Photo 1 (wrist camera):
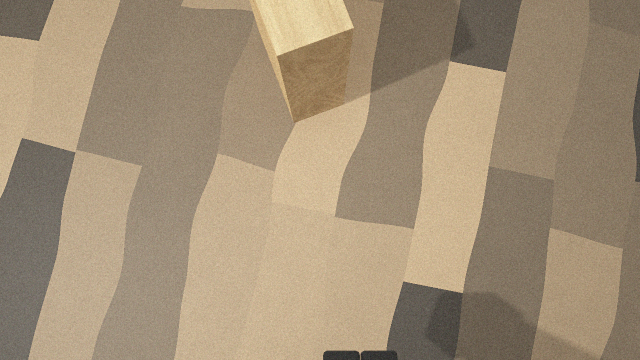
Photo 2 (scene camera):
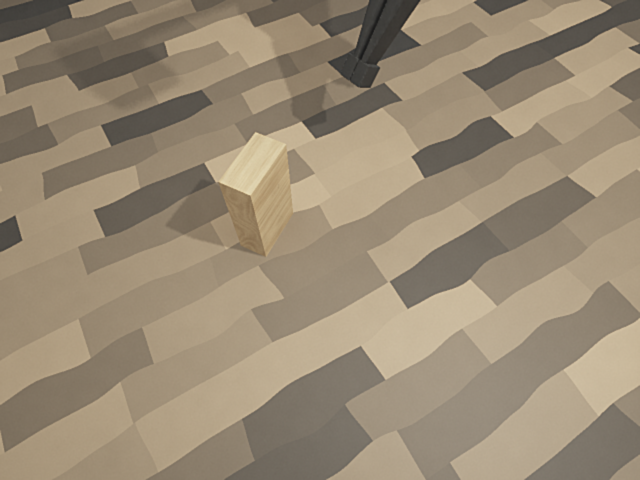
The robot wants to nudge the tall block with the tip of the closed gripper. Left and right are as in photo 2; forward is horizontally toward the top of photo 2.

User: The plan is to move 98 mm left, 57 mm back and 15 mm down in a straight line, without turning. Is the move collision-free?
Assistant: Yes
